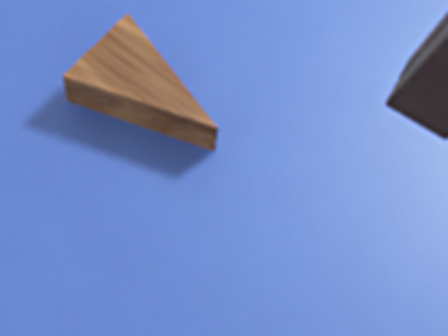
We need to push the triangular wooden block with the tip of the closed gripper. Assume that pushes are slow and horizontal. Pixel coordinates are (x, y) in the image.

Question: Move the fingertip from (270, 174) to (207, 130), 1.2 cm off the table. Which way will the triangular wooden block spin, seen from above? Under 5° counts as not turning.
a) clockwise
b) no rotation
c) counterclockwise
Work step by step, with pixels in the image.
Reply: In the image, it goes mostly left.
The center of mass is at (135, 83).
The push's line passes through the center of mass.
Pushing left, through the center of mass, slides it with almost no turn.
Answer: b
